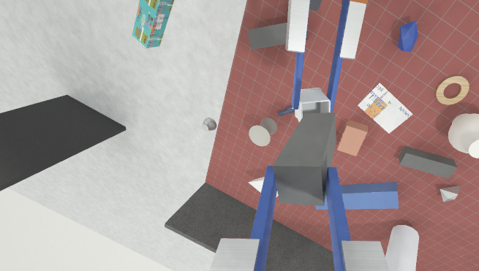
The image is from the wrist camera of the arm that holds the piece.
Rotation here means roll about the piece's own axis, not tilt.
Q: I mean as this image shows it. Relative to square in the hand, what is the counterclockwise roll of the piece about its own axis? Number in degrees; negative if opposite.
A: 7
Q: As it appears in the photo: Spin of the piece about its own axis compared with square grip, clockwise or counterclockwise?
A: counterclockwise
